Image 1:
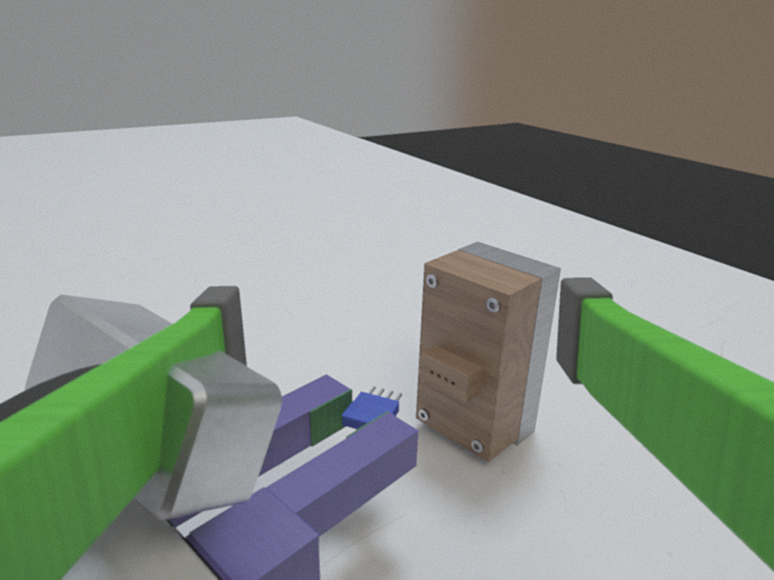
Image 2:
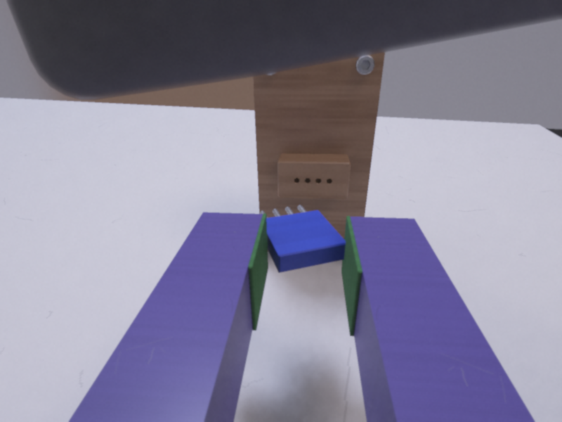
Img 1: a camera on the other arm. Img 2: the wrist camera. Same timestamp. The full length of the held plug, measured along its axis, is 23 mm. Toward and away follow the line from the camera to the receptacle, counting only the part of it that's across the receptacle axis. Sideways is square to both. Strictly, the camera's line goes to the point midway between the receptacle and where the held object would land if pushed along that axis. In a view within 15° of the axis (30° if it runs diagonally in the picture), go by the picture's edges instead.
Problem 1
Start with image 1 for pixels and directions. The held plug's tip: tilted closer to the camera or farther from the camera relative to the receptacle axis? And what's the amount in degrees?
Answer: 15° farther

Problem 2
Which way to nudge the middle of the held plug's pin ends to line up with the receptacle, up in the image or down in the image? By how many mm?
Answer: 6.3 mm down

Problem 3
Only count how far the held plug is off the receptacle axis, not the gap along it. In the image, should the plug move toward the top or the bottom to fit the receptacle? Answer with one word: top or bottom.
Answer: bottom

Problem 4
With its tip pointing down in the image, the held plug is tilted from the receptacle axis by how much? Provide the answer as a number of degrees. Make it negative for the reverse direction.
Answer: -16

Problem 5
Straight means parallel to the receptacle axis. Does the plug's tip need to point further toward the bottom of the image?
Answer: Yes

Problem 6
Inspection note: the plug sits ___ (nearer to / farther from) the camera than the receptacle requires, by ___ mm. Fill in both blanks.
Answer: Farther from, 5.9 mm
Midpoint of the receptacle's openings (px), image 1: (442, 378)
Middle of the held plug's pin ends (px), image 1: (387, 390)
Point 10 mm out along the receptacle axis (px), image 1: (425, 388)
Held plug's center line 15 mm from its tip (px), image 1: (371, 413)
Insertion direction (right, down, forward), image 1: [0.70, -0.29, 0.66]
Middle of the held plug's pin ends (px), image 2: (281, 210)
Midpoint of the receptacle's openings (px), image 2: (313, 181)
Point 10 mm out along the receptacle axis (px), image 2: (313, 193)
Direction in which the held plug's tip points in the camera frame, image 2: [-0.29, -0.44, 0.85]
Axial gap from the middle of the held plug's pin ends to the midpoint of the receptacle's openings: 21.3 mm
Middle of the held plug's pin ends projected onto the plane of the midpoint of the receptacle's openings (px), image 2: (286, 180)
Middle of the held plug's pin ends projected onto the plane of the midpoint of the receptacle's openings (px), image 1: (425, 369)

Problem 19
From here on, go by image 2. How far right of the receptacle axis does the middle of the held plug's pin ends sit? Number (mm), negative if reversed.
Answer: -8.6

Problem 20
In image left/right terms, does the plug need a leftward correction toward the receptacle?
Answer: No

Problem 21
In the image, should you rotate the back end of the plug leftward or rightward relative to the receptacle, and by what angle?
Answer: Leftward, 22°

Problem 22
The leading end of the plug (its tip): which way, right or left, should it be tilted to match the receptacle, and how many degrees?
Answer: Right, 22°
